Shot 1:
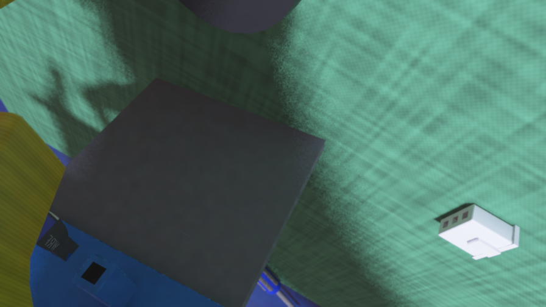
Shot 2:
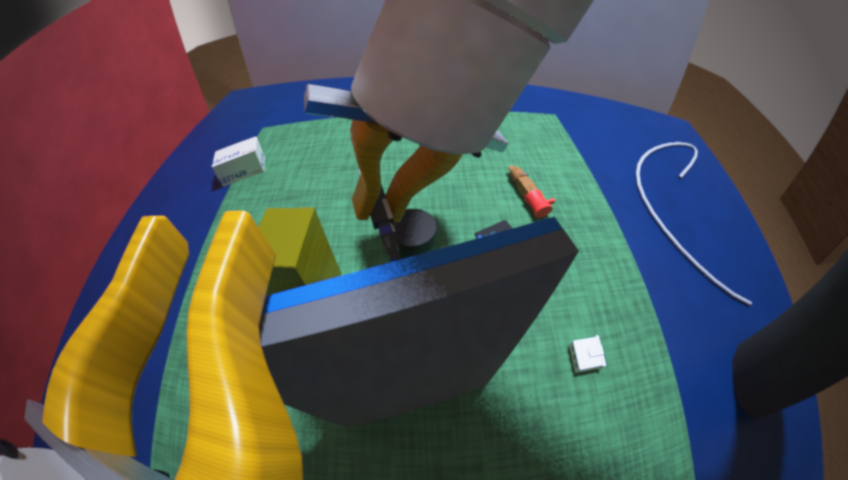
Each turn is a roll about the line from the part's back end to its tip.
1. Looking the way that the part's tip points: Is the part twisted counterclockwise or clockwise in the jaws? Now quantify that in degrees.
Clockwise, 26°

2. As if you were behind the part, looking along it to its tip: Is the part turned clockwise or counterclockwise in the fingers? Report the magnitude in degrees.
Clockwise, 26°

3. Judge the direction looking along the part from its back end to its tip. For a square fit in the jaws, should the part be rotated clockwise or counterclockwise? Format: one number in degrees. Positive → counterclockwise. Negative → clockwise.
26
